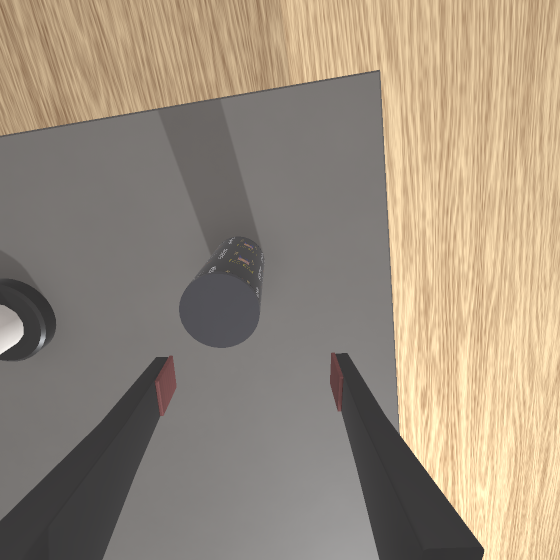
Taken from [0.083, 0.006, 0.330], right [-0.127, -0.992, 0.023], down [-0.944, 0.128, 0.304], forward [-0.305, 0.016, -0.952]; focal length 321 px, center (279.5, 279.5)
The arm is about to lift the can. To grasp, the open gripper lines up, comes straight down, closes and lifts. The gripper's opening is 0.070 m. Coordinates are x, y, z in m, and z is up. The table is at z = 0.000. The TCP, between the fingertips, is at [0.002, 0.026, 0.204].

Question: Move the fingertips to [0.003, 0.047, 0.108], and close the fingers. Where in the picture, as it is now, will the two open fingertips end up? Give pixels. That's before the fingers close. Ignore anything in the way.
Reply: [183, 298] and [279, 297]

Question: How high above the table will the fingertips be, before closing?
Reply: 0.108 m

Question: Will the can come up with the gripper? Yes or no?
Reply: Yes

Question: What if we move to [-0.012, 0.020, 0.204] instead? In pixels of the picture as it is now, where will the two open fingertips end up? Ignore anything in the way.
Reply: [195, 395] and [346, 391]

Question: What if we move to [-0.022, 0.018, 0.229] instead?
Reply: [190, 458] and [366, 453]

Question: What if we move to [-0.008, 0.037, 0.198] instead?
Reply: [160, 384] and [306, 380]

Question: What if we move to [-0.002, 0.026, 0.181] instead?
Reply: [189, 352] and [323, 349]
